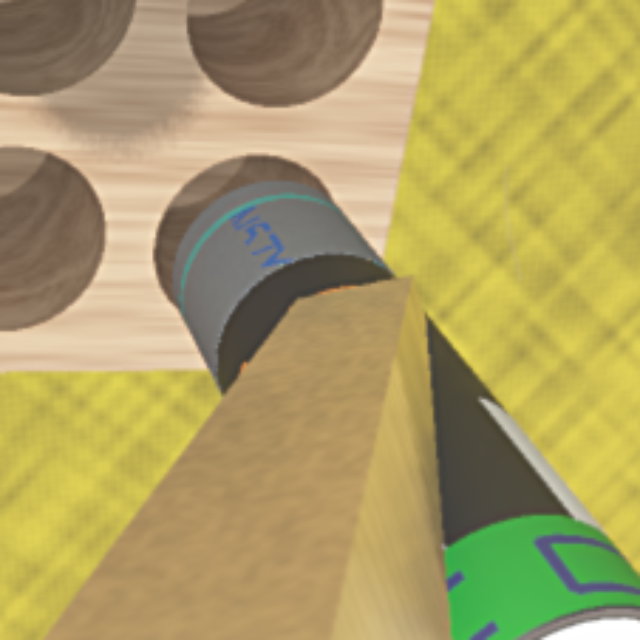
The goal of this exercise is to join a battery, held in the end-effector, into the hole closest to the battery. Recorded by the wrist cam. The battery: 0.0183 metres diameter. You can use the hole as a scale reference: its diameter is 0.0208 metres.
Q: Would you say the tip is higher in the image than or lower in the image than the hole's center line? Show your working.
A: Tip at [265, 268], hole at [248, 245]
Gap along the axis ≈ 16.9 mm
Pushed straight in, it lands at [219, 199]
Its miss has a component of 49.8 px up in the image
Scale that way ≈ 8.57 px/mm
Offset = 49.8 / 8.57 = 5.8 mm
So: Higher

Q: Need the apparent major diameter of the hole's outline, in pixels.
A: 194

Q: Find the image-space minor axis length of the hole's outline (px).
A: 168

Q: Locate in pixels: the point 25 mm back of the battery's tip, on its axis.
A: [352, 400]

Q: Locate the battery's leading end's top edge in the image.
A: [260, 180]

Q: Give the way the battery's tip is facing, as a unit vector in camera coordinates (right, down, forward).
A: [-0.36, -0.48, 0.80]

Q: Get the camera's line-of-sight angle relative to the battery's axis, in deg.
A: 31

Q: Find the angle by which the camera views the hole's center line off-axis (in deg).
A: 29

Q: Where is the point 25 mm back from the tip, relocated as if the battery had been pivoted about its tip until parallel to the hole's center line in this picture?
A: [352, 399]
